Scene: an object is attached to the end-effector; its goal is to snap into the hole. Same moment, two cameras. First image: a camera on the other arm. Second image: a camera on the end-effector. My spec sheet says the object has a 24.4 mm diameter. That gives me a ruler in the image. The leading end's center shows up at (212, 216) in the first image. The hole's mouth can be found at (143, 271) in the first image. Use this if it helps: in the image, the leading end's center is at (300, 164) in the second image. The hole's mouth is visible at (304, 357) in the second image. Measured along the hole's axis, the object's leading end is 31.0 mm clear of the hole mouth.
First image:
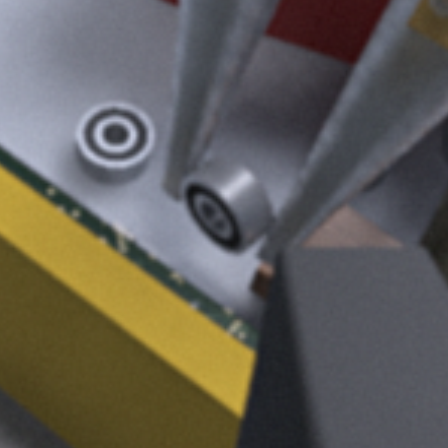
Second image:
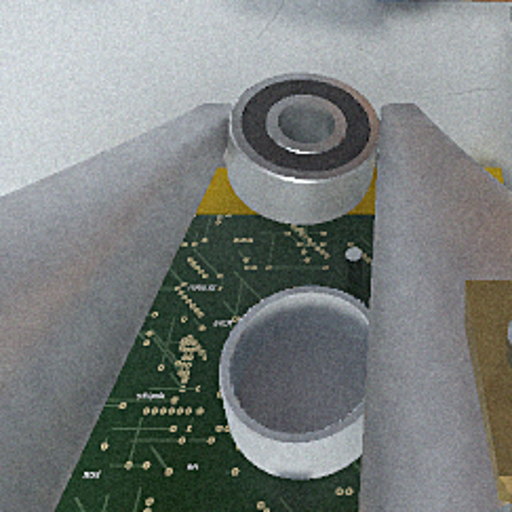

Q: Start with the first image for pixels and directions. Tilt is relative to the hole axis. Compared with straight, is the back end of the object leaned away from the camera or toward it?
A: Toward the camera
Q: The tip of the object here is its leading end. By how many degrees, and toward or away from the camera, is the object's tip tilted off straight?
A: 5 degrees, away from the camera.
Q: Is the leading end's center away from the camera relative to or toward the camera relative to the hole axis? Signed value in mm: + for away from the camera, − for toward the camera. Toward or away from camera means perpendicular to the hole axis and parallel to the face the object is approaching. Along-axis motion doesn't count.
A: 15
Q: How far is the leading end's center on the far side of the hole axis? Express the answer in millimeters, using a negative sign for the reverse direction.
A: 15
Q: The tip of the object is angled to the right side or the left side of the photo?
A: It is angled to the left side.
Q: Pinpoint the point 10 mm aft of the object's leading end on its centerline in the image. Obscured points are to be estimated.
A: (240, 194)
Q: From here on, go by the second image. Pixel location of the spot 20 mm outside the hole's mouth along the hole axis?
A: (296, 285)
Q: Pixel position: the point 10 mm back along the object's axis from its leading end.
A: (306, 122)
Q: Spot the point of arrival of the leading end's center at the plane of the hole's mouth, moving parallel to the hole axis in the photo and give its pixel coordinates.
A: (311, 280)
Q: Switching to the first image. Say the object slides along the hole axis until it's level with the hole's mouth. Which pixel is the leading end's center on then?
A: (138, 300)
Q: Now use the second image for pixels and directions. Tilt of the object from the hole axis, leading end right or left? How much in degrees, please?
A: 9° left
